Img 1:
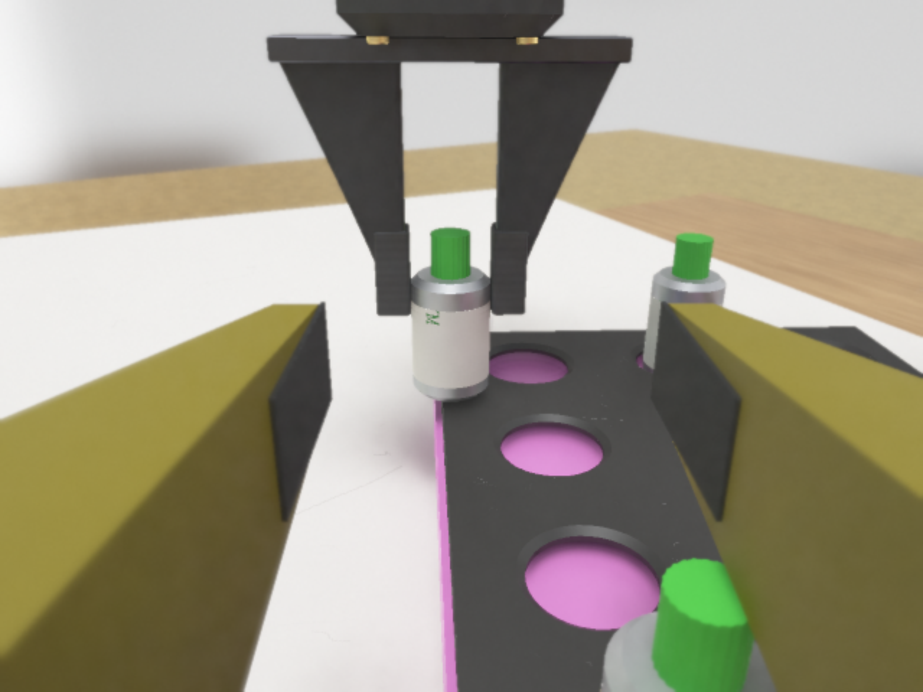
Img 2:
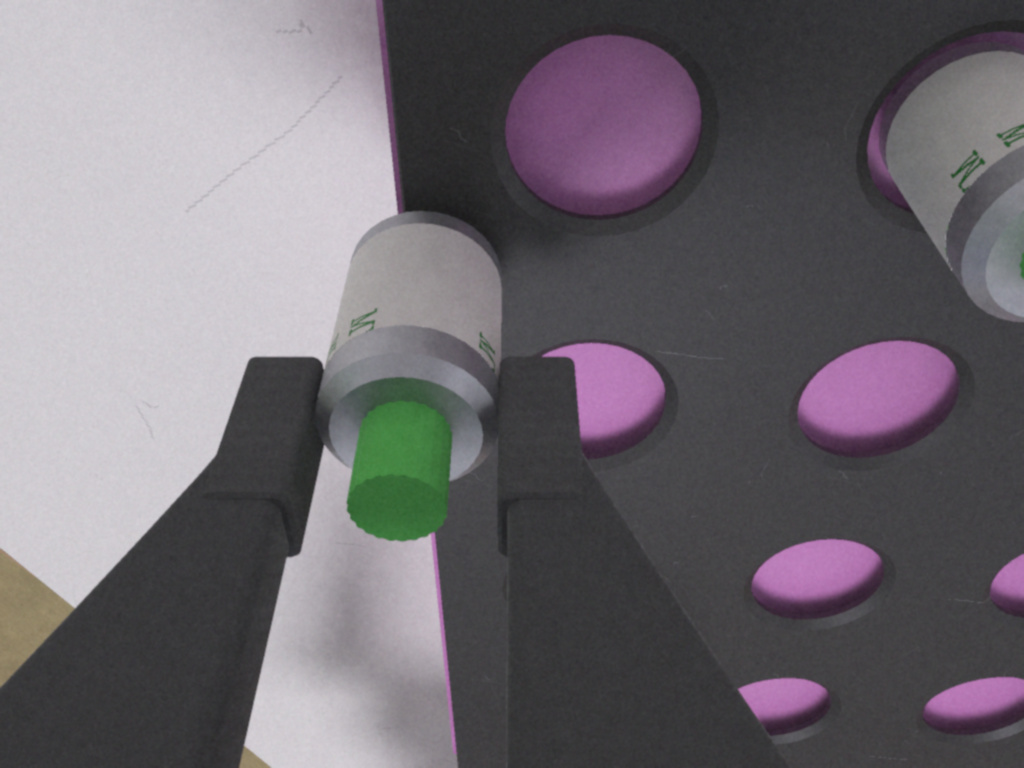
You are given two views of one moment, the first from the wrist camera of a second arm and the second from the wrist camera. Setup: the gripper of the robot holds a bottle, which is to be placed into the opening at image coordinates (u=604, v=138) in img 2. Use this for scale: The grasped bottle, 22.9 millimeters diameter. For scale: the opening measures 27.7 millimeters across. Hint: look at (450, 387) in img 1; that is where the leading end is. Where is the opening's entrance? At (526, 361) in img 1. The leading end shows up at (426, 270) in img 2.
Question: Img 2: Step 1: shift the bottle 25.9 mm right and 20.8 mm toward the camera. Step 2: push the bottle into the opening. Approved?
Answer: Yes. It's already straight, so go ahead.
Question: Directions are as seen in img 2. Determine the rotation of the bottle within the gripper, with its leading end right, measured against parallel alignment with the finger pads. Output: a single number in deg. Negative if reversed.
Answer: 0.0
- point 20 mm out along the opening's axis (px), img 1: (529, 305)
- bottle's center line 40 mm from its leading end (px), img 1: (450, 260)
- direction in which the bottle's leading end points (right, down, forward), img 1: [0.00, 0.91, 0.41]
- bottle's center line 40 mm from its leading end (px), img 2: (403, 457)
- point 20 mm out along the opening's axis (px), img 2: (616, 212)
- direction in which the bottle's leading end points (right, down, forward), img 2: [0.00, -0.65, 0.76]
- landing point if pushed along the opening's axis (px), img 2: (427, 264)
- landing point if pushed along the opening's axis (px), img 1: (450, 391)
